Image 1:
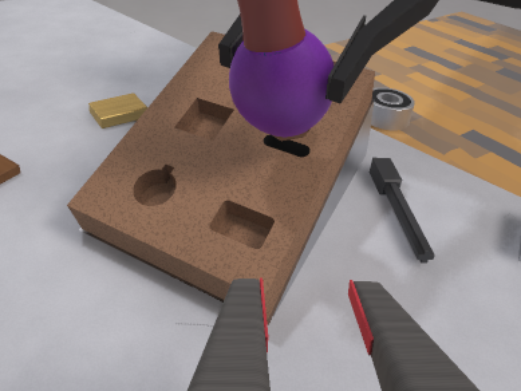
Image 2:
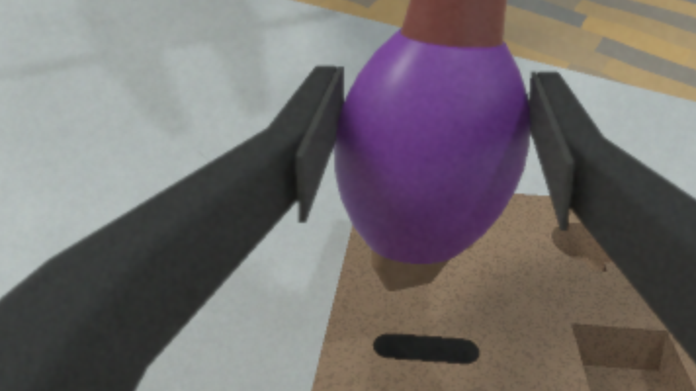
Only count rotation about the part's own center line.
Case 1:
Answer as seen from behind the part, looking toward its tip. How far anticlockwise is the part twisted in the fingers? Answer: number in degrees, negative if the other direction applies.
31
